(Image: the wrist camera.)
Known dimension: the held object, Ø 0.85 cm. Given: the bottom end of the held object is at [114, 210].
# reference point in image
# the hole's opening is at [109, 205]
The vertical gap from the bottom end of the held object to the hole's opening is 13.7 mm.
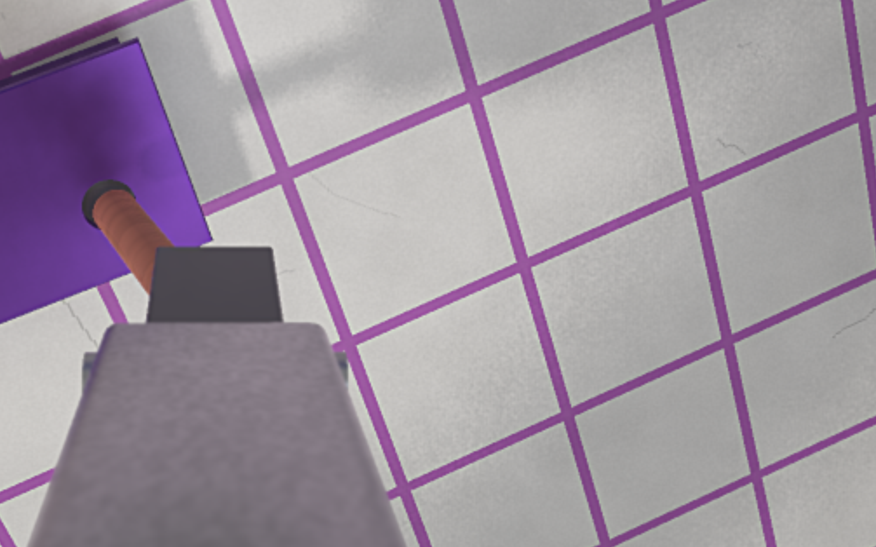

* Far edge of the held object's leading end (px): [119, 229]
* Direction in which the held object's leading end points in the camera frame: [-0.39, -0.32, 0.86]
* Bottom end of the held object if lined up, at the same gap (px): [115, 231]
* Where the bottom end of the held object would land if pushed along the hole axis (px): [108, 185]
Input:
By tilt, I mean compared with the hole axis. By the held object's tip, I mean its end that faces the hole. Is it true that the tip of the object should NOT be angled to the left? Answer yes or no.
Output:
yes
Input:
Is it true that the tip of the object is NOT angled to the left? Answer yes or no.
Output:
no
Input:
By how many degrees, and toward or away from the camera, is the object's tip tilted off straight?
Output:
4 degrees, toward the camera.
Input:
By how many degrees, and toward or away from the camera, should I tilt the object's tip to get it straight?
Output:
4 degrees, away from the camera.
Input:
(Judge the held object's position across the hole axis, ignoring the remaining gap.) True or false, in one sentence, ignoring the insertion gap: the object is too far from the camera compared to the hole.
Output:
False, it is not too far from the camera.
